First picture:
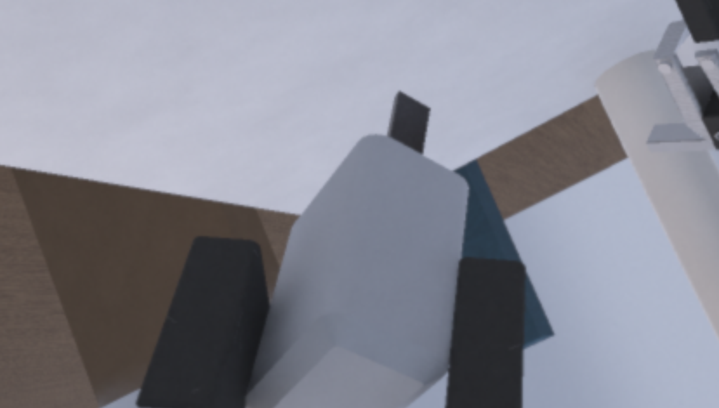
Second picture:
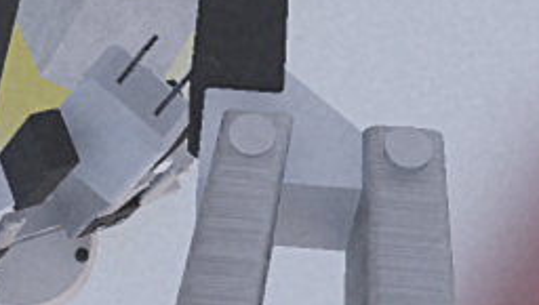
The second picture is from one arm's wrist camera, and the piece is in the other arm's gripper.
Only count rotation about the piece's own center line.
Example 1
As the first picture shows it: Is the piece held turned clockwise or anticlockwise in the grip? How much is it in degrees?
30.7° clockwise
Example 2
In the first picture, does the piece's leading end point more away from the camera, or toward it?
Away
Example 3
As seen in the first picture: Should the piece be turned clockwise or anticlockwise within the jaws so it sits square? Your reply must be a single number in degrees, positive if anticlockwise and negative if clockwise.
30.7
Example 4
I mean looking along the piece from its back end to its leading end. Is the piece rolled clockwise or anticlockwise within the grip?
Clockwise
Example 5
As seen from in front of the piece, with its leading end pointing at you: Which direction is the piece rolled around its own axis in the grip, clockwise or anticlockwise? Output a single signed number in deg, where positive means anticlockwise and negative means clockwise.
30.7
